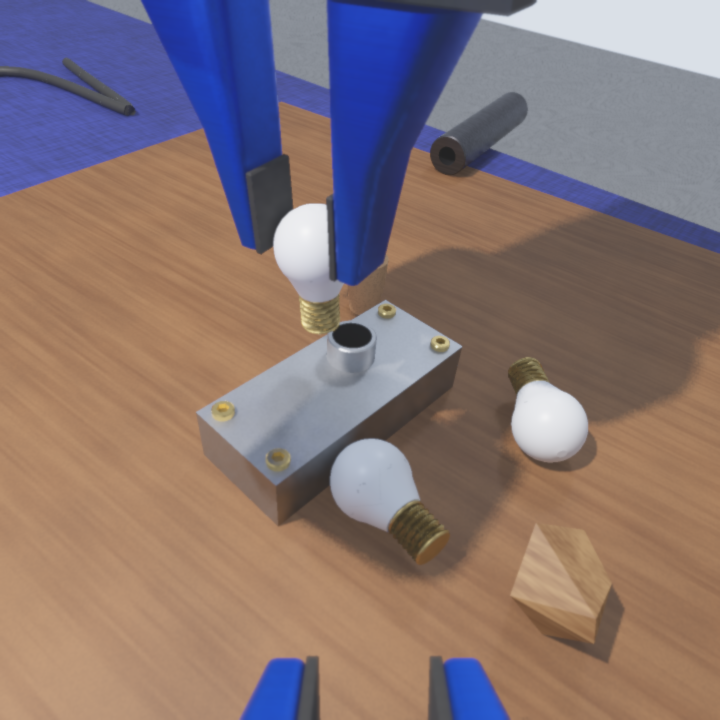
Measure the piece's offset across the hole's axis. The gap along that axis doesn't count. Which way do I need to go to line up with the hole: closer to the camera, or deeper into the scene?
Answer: Deeper into the scene.
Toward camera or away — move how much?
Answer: 3 mm away from the camera.
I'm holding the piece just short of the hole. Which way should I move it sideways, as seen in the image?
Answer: Right.
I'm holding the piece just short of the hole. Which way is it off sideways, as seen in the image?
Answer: Left.
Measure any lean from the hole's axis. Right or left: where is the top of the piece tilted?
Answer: left
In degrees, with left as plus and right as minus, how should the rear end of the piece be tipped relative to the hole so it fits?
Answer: -4°
